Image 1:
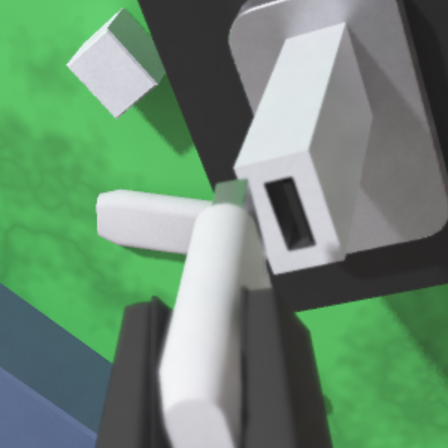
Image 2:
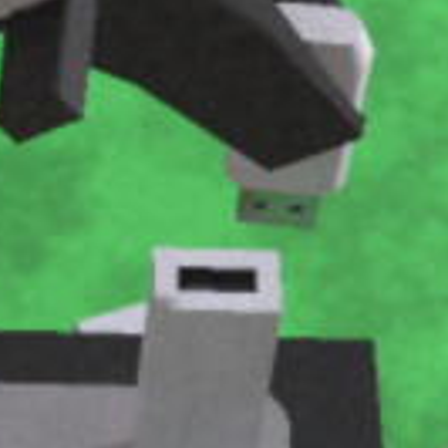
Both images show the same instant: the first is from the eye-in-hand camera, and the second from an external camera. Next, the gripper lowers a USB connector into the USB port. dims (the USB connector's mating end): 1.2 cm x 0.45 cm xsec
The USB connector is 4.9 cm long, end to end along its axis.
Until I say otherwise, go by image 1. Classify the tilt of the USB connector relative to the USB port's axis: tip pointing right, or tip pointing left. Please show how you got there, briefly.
Tip at (242,218)
30 mm back along its center line: (222,341)
If it were straight, that would be at (196,346)
The difference has a component of 23.5 px right
At about 8.63 px/mm, that's 23.5 / 8.63 = 2.7 mm
Its rear end leans asin(2.7 / 30) = 5° that way, so its tip points left
So: Left
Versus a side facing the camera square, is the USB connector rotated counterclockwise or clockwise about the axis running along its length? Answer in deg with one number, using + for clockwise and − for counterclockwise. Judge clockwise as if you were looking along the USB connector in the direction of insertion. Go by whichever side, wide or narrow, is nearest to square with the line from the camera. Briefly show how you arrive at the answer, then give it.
Across its tip, its midline runs from (226,221) to (257,215)
Square to the camera, that would run from (226,216) to (258,221)
So it's rolled about 22° counterclockwise
So: -22
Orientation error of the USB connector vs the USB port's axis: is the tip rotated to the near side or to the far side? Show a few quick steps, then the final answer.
If it were straight, the USB connector would be seen about 31° from end-on
It's seen about 28° from end-on
Its rear end leans 31 - 28 = 3° to the near side, so its tip points to the far side
So: Far side
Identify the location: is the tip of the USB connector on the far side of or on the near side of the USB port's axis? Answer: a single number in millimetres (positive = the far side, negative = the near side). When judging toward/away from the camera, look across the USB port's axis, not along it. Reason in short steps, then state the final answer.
Image 1: tip at (242,218), USB port at (290,214)
Image 2: tip at (274,214), USB port at (217,279)
Let g be the gap along the axis, d the offset away from image 1's camera, and s the offset to the right in image 1
s ≈ -6.4 mm
In image 1 it looks 2.3 mm out along the axis: 0.5 g + 0.86 d + 0.03 s = 2.3
In image 2 it looks 7.0 mm across the axis (right is positive): -0.9 d - 0.43 s = 7.0
Solving: g = 13.1 mm, d = -4.7 mm
So: -4.7
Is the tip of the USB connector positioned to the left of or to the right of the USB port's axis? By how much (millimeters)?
6.4 mm left
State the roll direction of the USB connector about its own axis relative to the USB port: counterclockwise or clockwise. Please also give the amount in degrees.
6 degrees clockwise
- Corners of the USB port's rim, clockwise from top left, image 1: (262,182), (292,175), (317,245), (287,252)
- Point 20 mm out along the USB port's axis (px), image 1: (269,286)
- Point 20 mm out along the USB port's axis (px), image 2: (229,198)
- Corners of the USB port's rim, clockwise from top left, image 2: (176,266), (257,268), (258,293), (177,291)
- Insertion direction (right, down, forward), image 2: [0.01, 0.62, 0.79]
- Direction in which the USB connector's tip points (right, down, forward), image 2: [0.02, 0.53, 0.85]
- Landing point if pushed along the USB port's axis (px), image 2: (266,266)
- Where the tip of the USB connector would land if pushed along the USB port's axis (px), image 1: (257,175)
